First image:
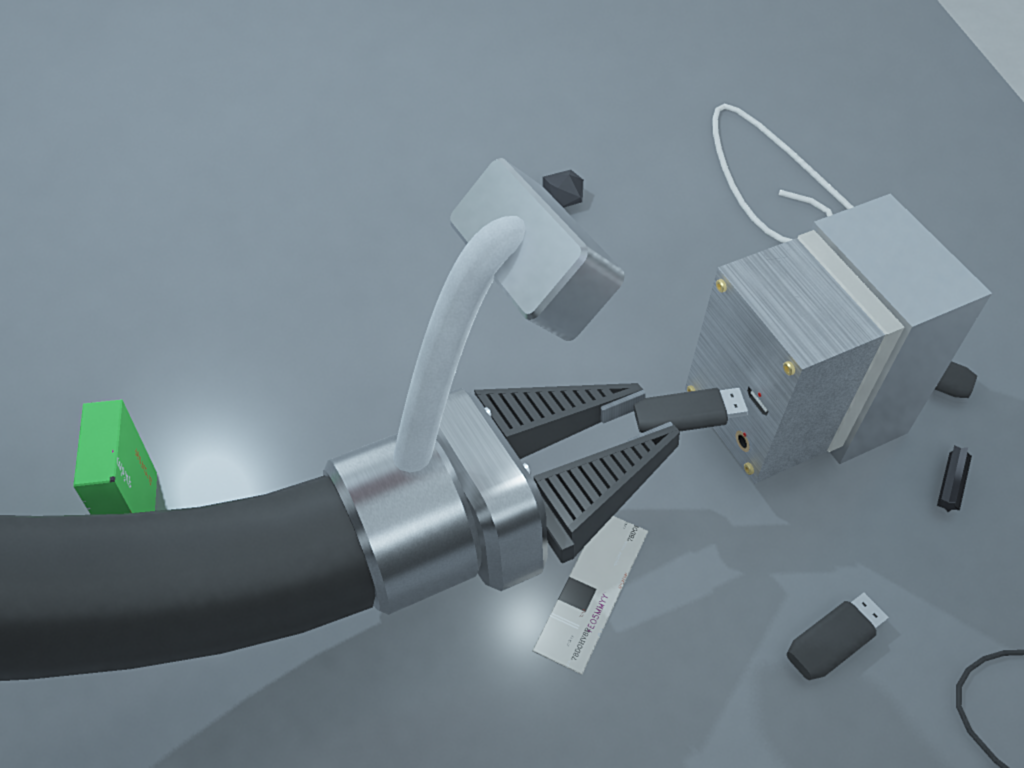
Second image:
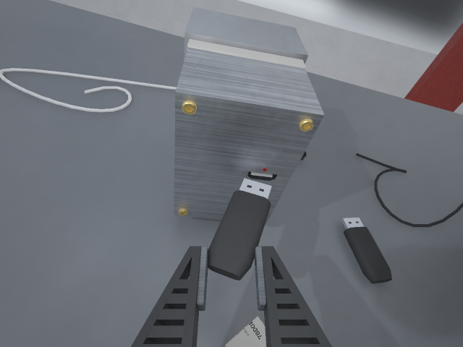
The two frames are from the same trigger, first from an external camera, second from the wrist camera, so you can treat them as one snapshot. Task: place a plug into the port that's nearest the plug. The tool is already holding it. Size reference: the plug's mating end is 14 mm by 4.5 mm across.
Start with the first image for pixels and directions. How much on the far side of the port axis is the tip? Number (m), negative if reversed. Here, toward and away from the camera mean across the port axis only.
0.0015
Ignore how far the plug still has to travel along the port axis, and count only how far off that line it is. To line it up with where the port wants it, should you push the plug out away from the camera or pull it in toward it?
Pull in
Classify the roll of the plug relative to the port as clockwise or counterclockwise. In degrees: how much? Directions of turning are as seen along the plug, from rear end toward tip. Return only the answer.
10° counterclockwise
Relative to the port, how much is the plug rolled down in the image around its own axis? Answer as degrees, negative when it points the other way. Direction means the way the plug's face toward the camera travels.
-10
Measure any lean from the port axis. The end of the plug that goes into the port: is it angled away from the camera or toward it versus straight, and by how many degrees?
Toward the camera, 15°
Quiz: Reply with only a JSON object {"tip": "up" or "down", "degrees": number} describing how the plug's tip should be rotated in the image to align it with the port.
{"tip": "up", "degrees": 15}
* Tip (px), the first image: (743, 402)
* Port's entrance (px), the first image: (757, 402)
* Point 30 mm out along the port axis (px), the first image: (697, 427)
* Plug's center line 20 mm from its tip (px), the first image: (696, 409)
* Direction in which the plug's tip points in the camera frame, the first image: [0.99, -0.14, 0.01]
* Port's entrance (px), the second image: (261, 176)
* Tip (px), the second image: (257, 184)
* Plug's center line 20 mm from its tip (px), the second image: (244, 217)
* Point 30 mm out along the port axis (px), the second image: (267, 228)
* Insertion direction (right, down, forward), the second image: [0.00, -0.74, 0.67]
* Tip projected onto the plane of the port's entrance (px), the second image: (256, 176)
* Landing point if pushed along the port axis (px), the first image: (753, 398)
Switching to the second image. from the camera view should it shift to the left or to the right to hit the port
to the right
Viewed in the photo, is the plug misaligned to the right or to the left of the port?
Left
